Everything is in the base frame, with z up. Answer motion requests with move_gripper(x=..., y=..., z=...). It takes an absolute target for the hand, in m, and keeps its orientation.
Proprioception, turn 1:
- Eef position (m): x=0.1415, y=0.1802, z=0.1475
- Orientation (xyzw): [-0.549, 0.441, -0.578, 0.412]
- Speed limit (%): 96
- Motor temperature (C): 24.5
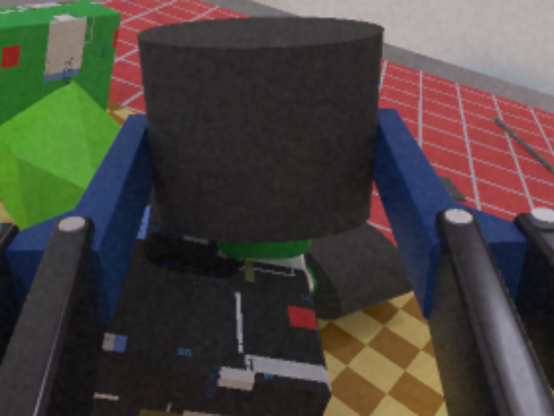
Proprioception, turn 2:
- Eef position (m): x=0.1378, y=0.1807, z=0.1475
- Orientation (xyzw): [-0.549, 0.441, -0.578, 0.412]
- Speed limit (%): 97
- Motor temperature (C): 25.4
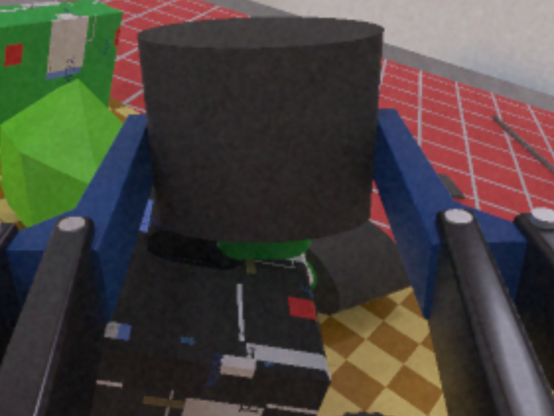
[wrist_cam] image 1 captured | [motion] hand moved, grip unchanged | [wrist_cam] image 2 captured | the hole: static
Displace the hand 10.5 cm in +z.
move_gripper(x=0.1378, y=0.1807, z=0.2525)
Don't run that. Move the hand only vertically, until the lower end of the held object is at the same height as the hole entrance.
move_gripper(x=0.1378, y=0.1807, z=0.1440)
